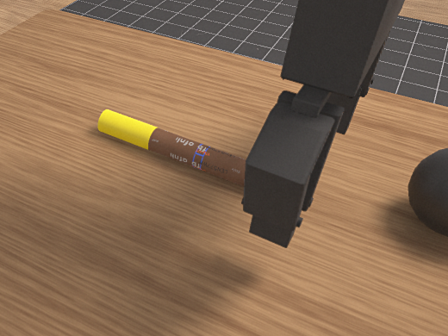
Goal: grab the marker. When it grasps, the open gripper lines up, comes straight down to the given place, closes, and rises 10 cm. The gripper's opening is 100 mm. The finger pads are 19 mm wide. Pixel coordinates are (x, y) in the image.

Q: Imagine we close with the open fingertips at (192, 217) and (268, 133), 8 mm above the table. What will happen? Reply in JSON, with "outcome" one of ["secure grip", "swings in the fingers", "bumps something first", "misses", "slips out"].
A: {"outcome": "secure grip"}
